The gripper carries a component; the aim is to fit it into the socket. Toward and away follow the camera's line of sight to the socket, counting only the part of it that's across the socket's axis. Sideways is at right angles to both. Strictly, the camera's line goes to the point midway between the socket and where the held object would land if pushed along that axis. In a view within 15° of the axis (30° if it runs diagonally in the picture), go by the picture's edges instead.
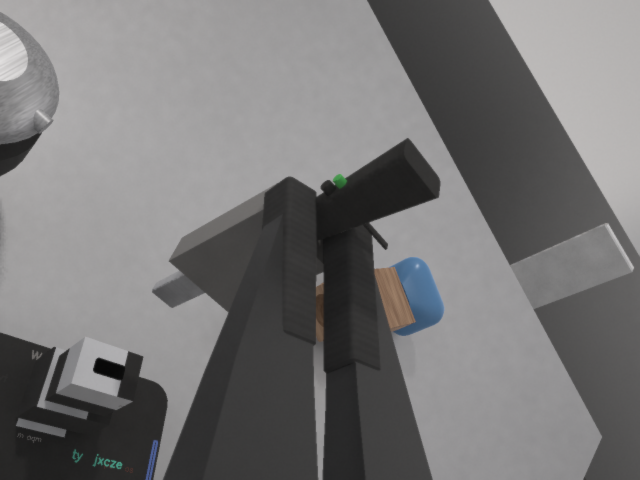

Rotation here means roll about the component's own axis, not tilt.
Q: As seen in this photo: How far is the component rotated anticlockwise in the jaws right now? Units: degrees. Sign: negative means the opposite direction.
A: -17
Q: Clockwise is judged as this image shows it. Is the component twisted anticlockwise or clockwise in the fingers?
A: clockwise
